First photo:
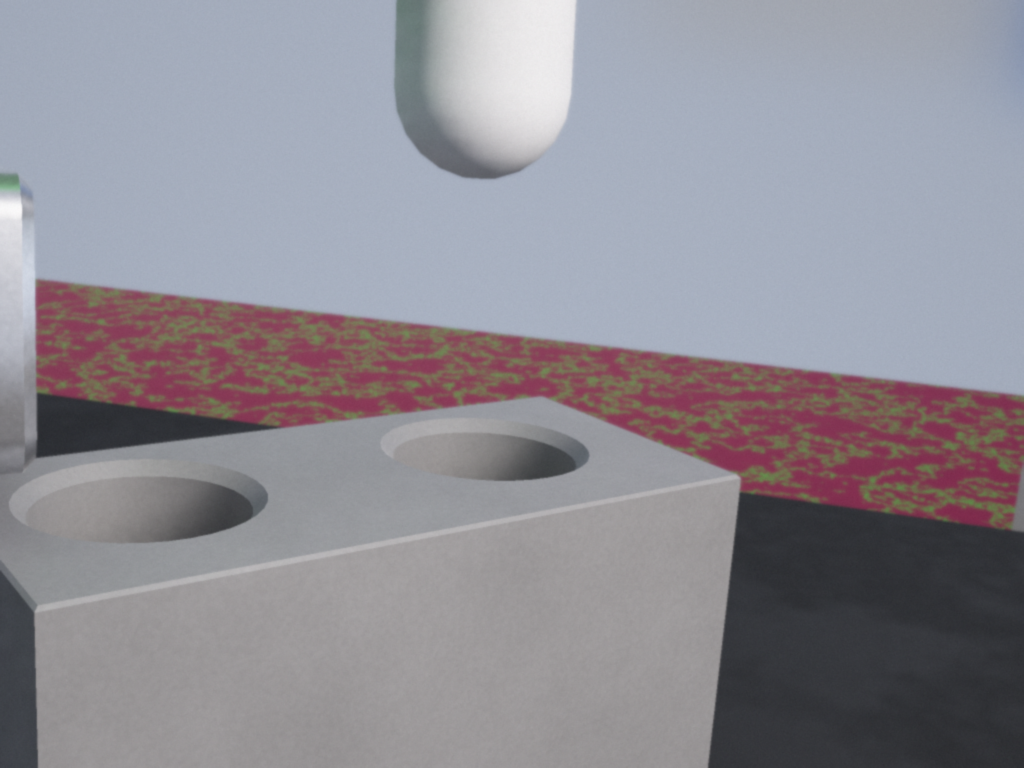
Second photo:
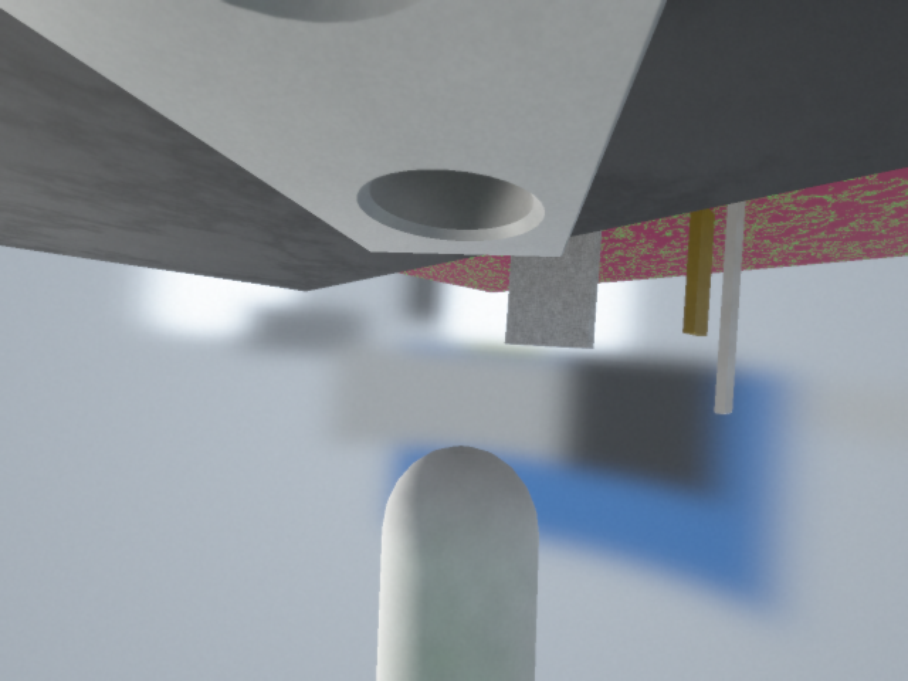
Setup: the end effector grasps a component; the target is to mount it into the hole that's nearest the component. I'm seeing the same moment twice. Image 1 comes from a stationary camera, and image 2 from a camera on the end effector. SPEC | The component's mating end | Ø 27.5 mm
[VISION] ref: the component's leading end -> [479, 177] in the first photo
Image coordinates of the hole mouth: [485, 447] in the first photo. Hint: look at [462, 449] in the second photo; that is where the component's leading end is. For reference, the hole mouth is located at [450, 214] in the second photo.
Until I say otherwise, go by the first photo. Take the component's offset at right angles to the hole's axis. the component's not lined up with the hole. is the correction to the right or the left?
to the right

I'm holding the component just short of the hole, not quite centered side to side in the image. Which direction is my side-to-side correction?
Rightward.

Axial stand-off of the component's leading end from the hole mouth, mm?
42.8 mm

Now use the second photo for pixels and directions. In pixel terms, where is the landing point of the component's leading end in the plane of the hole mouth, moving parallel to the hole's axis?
[480, 213]

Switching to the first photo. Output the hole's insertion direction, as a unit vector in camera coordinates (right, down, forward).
[-0.07, 0.97, 0.24]

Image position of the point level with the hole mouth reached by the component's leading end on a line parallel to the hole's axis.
[463, 438]

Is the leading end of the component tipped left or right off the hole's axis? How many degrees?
right, 1°

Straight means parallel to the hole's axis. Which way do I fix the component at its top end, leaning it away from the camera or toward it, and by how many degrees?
Toward the camera, 2°

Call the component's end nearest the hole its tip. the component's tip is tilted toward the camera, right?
yes

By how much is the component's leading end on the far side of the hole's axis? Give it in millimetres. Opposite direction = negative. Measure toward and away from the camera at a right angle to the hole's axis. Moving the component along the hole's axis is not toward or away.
+4.3

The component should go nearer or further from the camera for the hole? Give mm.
Nearer, 4.3 mm.

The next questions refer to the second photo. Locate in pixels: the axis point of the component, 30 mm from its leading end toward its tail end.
[457, 619]

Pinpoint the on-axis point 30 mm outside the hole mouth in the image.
[438, 375]

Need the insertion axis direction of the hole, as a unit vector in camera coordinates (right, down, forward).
[0.08, -1.00, 0.02]

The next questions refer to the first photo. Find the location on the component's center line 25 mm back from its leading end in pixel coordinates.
[485, 13]

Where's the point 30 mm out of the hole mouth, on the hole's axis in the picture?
[496, 264]

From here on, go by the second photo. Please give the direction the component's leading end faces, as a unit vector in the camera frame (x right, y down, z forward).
[0.03, -1.00, 0.02]

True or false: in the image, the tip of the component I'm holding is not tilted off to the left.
False
